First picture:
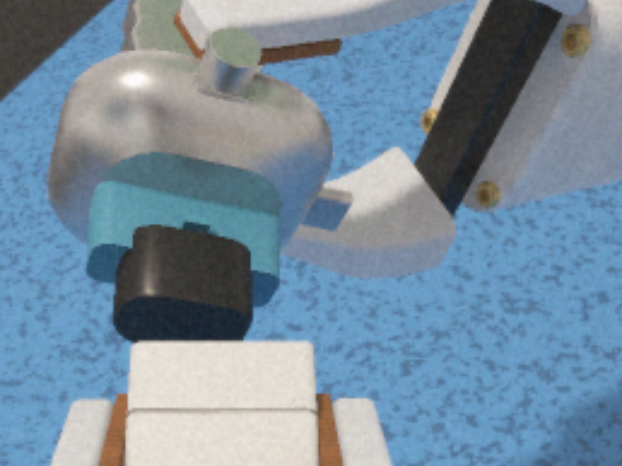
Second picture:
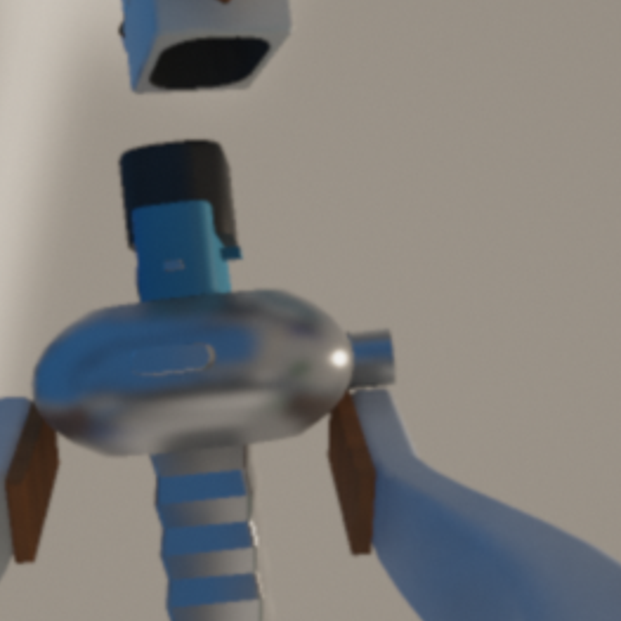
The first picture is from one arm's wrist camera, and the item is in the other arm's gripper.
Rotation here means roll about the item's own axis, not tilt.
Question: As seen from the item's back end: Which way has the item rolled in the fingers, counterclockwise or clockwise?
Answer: Counterclockwise

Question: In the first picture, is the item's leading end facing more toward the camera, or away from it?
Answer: Toward

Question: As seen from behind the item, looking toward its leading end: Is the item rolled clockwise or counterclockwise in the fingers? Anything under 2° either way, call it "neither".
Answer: Counterclockwise
